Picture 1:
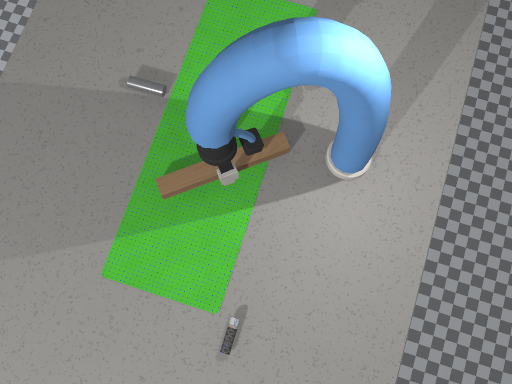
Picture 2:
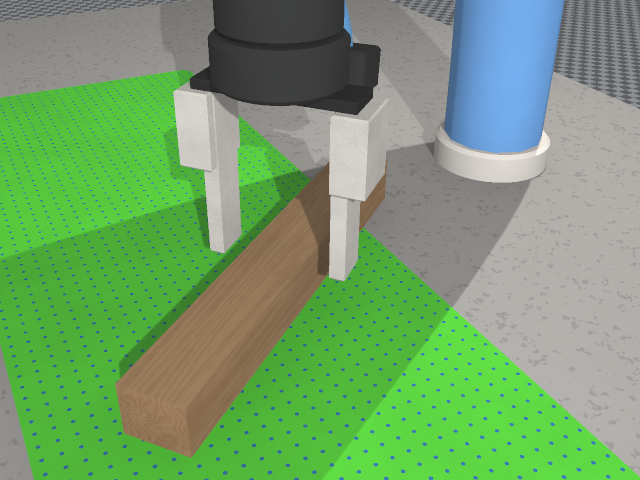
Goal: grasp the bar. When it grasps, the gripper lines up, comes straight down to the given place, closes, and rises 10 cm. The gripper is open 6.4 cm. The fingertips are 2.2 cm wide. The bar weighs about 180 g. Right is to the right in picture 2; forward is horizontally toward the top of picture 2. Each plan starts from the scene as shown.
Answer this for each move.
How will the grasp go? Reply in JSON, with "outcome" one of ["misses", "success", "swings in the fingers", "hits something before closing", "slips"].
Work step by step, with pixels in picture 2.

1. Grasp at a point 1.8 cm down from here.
Open fingertips: (234, 271) and (335, 295)
Their height above the table: 0.8 cm
Way in: clear.
The fingers overlap it by 2.3 cm from their tips.
Width at the pads: 3.6 cm
Once gripped, the pads press on it head-on.
Weight: about 180 g
Center of mass: (282, 268), 0.4 cm horizontally from the middle of where it's gripped
The pads can hold that.
Answer: {"outcome": "success"}

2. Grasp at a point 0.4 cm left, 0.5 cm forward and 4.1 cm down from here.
Open fingertips: (231, 298) and (327, 322)
Their height above the table: -1.6 cm
Way in: a finger hits the table at (325, 311).
Answer: {"outcome": "hits something before closing"}

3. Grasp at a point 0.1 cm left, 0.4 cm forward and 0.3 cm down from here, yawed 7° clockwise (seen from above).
Open fingertips: (235, 243) and (331, 272)
Their height above the table: 2.3 cm
Way in: clear.
The fingers overlap it by 0.7 cm from their tips.
Width at the pads: 3.7 cm
Once gripped, the pads press on it about 5° from head-on.
Weight: about 180 g
Center of mass: (282, 268), 0.0 cm horizontally from the middle of where it's gripped
The pads can hold that.
Answer: {"outcome": "success"}

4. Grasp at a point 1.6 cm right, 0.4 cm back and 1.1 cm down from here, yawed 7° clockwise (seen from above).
Open fingertips: (263, 262) and (361, 293)
Their height above the table: 1.5 cm
Way in: a finger hits the bar at (268, 232).
Answer: {"outcome": "hits something before closing"}

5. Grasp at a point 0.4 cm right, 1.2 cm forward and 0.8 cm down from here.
Open fingertips: (243, 247) and (342, 269)
Their height above the table: 1.8 cm
Way in: clear.
The fingers overlap it by 1.3 cm from their tips.
Width at the pads: 3.6 cm
Once gripped, the pads press on it head-on.
Weight: about 180 g
Center of mass: (282, 268), 0.8 cm horizontally from the middle of where it's gripped
The pads can hold that.
Answer: {"outcome": "success"}
